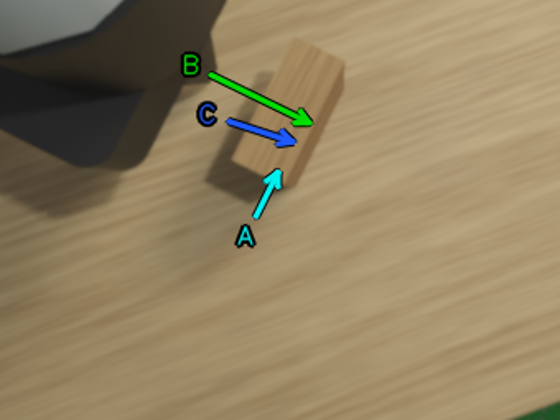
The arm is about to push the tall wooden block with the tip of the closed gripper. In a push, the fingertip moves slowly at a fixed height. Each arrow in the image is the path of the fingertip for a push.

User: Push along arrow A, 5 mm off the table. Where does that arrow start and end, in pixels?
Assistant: From [256, 216] to [277, 172]

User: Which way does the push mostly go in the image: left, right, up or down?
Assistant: up

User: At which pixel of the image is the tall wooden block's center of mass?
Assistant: [295, 120]

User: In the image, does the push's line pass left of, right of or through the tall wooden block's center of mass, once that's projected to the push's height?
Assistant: Through it

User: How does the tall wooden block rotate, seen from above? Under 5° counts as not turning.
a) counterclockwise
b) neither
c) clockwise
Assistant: b
